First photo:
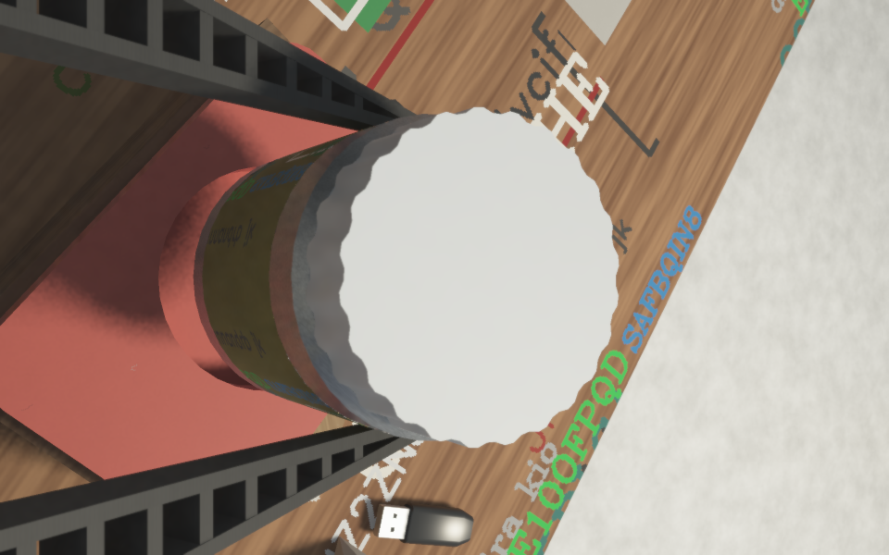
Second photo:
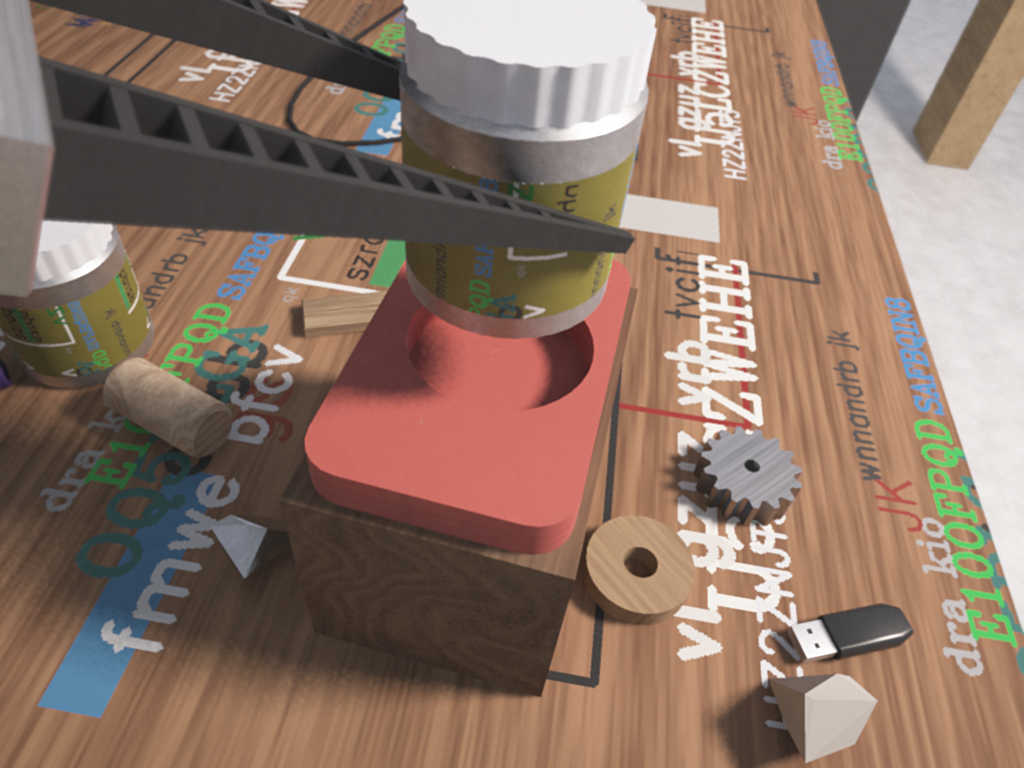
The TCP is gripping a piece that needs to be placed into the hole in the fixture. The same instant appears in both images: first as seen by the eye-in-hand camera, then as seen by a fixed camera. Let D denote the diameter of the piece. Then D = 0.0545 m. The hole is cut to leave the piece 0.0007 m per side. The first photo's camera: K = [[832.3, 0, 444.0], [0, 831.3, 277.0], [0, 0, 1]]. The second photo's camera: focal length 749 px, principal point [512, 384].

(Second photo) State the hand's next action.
It's lined up and straight, so guide it straight in.
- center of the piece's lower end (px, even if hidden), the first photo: [313, 277]
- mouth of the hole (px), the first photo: [274, 278]
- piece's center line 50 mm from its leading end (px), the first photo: [428, 277]
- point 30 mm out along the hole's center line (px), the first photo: [323, 278]
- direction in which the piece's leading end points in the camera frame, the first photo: [-0.53, 0.00, 0.85]
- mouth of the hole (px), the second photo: [501, 339]
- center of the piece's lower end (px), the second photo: [506, 274]
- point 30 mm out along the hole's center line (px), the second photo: [508, 259]
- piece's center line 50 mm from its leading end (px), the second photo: [522, 100]
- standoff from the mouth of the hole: 24.7 mm
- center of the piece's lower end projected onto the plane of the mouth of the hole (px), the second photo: [500, 339]
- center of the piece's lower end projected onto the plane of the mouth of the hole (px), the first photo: [274, 277]
